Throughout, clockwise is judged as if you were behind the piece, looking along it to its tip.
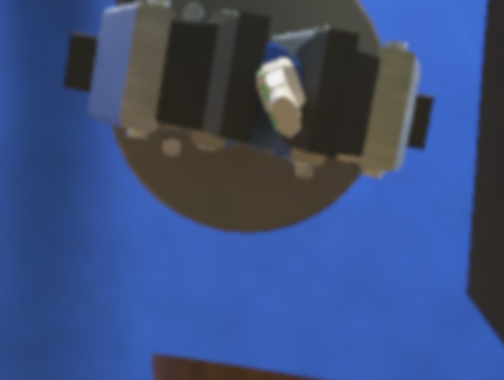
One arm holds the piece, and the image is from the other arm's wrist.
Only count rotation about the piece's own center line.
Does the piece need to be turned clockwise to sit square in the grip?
no
